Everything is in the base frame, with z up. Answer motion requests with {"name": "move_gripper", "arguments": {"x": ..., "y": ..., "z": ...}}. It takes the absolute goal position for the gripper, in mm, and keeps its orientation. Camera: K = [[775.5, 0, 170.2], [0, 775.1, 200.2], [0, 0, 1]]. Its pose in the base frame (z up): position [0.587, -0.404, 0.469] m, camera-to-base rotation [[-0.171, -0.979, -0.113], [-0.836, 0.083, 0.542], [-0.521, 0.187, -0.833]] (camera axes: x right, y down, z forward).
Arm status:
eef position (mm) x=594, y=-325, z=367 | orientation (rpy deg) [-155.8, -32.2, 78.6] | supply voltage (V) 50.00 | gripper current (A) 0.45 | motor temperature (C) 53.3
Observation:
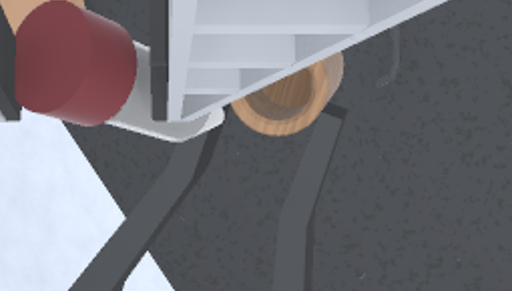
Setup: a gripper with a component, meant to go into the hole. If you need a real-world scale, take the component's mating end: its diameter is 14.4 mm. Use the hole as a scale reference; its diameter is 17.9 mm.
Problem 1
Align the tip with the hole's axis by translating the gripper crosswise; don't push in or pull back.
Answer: {"name": "move_gripper", "arguments": {"x": 593, "y": -328, "z": 366}}
